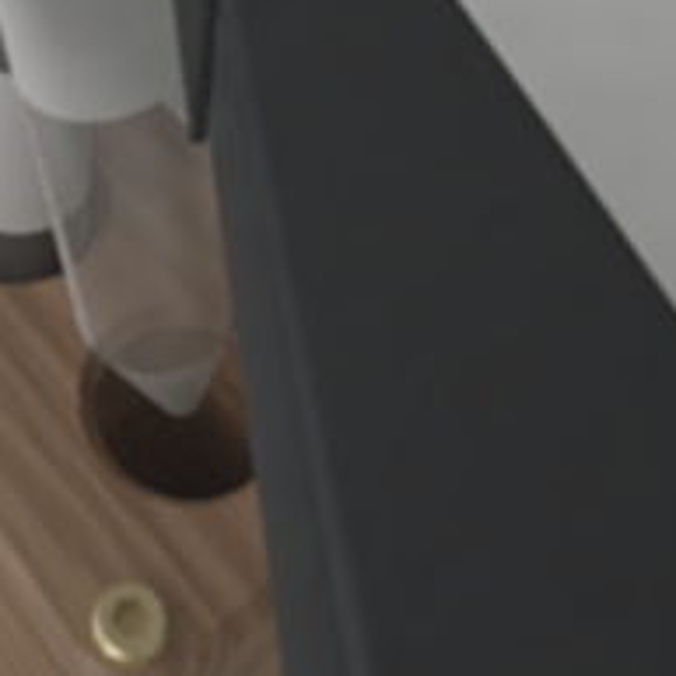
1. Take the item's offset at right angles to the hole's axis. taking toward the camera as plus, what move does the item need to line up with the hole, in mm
-1.1 mm
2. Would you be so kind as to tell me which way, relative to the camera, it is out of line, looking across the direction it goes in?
Toward the camera
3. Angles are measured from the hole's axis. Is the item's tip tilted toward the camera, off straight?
No.
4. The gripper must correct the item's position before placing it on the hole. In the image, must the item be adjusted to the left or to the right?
To the right
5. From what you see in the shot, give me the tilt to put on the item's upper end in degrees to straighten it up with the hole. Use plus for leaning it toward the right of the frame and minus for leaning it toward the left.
11°
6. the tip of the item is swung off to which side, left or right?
right
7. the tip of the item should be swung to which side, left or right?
left
